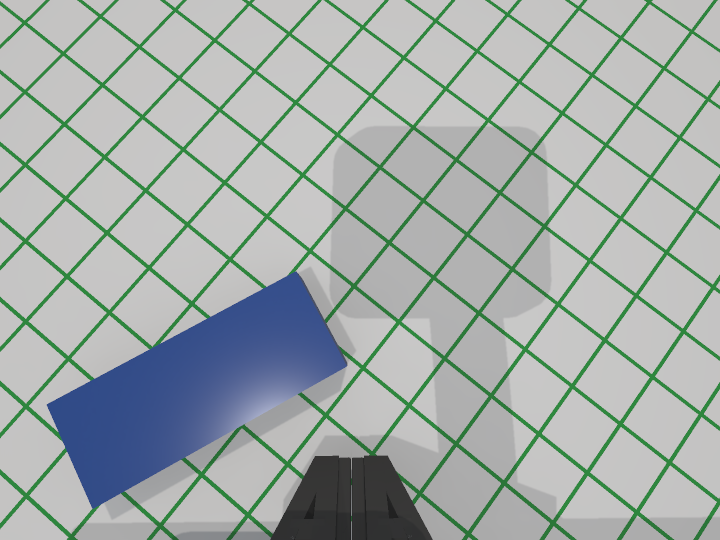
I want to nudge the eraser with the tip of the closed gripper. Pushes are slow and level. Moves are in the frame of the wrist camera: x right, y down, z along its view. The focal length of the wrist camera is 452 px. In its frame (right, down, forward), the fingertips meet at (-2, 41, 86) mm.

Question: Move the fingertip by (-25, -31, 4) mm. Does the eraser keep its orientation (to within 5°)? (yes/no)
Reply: no

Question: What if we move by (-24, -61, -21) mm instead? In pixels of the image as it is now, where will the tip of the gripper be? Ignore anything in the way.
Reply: (179, 130)

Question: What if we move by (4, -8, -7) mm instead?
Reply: (374, 462)

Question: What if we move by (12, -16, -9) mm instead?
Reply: (418, 416)

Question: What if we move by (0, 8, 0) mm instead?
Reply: (351, 530)
